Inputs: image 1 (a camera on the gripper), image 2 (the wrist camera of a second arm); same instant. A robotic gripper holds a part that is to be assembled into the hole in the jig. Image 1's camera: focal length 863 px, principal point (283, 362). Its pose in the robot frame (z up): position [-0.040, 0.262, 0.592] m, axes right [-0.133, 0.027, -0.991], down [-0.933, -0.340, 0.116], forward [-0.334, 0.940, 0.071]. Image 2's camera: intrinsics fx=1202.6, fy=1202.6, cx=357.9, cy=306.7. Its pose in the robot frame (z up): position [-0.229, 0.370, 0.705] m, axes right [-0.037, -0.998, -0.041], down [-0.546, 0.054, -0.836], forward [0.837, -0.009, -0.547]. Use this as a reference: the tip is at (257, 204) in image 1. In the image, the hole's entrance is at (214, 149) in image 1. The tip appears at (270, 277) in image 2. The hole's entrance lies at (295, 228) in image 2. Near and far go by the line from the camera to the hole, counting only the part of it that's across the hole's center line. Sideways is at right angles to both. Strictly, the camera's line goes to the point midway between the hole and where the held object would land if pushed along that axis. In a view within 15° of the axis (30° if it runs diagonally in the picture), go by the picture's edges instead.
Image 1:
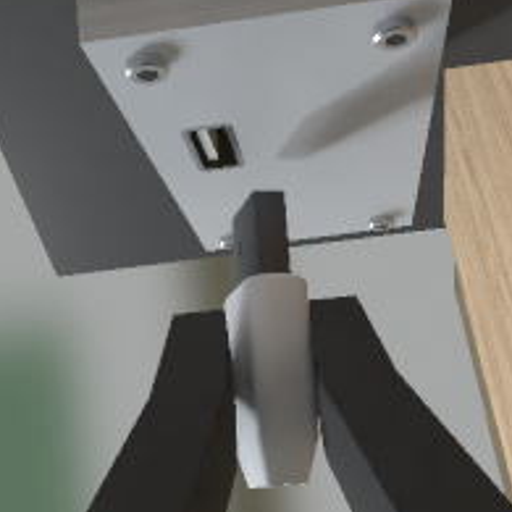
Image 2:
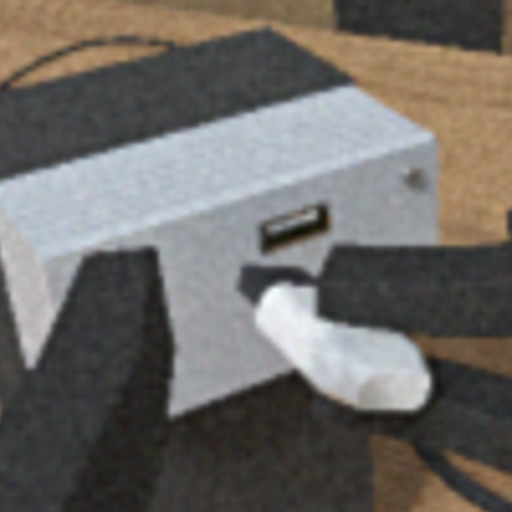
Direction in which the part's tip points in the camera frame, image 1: [-0.08, -0.99, 0.15]
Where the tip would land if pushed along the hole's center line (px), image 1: (253, 168)

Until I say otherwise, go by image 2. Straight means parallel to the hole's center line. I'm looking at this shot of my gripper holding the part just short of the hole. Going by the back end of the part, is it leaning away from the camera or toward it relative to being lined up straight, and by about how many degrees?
Toward the camera, 2°
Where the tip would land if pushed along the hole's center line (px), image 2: (255, 263)

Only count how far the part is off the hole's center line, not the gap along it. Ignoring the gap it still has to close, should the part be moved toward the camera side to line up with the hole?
No
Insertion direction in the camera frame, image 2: [-0.52, -0.45, 0.73]

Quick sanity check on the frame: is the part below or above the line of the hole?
Below
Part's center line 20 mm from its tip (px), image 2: (329, 331)
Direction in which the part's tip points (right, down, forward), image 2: [-0.50, -0.43, 0.75]
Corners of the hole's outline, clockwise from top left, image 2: (262, 226), (326, 205), (327, 230), (264, 251)

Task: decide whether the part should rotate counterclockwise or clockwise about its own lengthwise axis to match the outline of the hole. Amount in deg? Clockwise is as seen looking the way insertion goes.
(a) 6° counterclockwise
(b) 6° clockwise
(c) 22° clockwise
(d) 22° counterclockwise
d

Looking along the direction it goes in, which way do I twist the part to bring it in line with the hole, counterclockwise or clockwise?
Twist it 22° counterclockwise.
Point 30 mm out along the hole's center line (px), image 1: (235, 373)
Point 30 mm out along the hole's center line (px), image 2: (391, 308)
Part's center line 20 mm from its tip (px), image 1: (267, 346)

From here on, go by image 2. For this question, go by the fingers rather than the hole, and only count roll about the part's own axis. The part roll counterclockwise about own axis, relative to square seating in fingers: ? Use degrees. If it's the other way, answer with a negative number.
-17
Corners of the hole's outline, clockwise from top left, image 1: (187, 132), (225, 126), (238, 164), (204, 169)

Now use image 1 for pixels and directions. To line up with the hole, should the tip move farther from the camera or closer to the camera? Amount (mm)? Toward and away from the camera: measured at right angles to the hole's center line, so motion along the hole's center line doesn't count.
7.5 mm closer

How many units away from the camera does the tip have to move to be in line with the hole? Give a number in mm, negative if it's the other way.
-7.5

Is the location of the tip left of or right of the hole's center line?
Right
